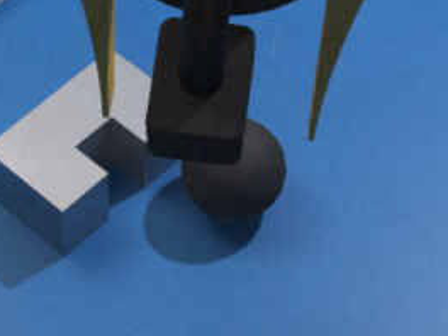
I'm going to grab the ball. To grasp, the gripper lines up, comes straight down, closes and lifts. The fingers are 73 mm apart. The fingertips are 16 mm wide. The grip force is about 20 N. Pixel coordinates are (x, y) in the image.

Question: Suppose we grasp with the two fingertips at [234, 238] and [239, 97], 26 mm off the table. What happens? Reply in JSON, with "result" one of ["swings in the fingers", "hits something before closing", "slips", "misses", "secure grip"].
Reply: {"result": "secure grip"}
